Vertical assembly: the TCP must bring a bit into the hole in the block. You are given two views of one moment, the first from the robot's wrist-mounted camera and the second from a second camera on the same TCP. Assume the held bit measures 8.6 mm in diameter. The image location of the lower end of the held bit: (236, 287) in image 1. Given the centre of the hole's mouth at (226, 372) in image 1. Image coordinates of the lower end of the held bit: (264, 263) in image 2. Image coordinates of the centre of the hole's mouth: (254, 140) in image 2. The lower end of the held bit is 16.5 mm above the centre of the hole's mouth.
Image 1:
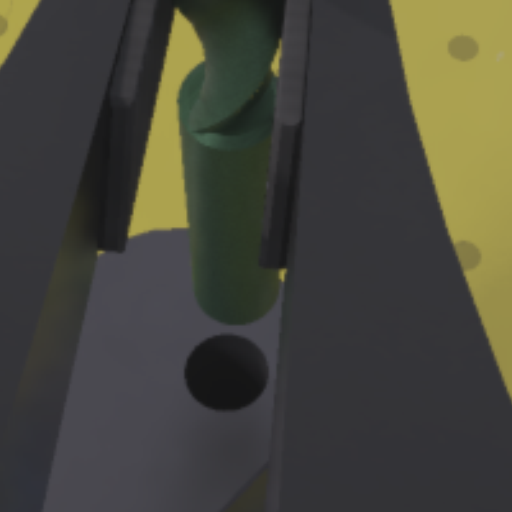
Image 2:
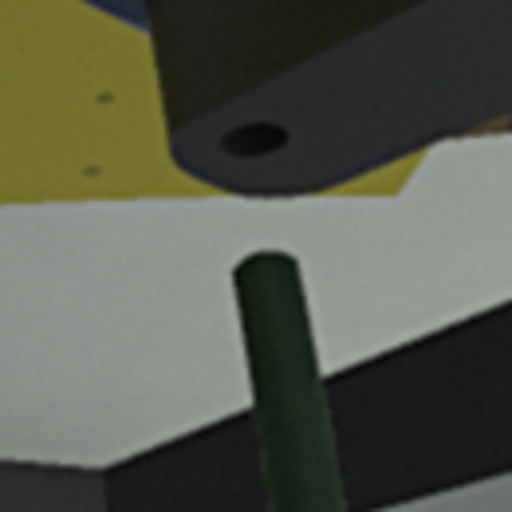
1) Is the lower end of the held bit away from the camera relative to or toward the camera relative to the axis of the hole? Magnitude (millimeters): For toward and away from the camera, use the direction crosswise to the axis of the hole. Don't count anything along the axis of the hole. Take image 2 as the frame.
away, 1.1 mm

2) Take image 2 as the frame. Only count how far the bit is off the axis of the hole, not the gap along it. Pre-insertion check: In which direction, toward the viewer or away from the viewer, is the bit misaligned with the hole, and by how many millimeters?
Away from the viewer, 1.1 mm

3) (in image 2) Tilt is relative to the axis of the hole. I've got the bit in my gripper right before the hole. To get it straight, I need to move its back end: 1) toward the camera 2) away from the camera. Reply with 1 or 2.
2

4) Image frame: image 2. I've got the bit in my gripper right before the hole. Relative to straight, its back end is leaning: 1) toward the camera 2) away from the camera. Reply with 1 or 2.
1

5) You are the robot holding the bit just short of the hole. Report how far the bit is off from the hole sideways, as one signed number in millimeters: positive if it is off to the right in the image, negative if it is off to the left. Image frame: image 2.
-1.5 mm
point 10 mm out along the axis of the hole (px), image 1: (225, 330)
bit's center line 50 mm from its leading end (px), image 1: (229, 52)
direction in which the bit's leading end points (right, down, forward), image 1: [-0.03, 0.45, 0.89]
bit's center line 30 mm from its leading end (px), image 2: (304, 495)
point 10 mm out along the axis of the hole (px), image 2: (267, 210)
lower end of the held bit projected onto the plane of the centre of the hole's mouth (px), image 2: (243, 146)
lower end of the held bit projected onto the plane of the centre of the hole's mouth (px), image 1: (238, 359)

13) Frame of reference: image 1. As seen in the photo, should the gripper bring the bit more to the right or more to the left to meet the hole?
It should bring it more to the left.

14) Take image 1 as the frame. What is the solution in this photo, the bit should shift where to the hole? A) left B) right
A

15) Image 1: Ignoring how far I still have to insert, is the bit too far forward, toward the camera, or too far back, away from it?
It's too far back.

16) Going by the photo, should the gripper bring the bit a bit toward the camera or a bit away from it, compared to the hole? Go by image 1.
A bit toward the camera, 1.4 mm.
